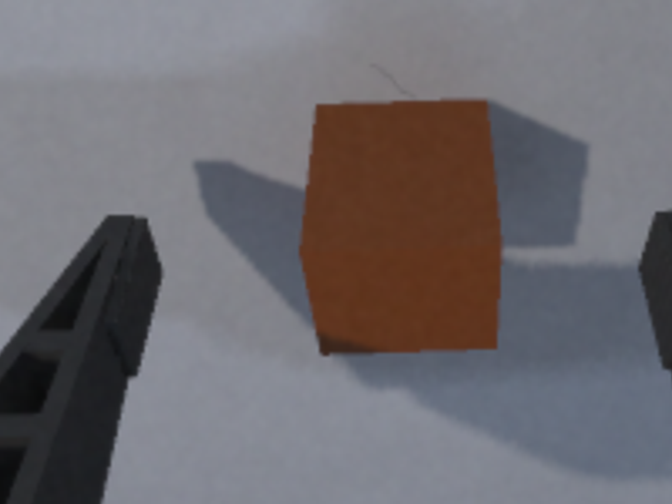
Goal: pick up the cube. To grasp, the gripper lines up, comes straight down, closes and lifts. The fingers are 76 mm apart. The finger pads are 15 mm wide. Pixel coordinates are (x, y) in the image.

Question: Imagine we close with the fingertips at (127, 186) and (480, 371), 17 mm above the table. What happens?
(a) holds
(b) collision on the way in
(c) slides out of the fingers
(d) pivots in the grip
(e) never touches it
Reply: c
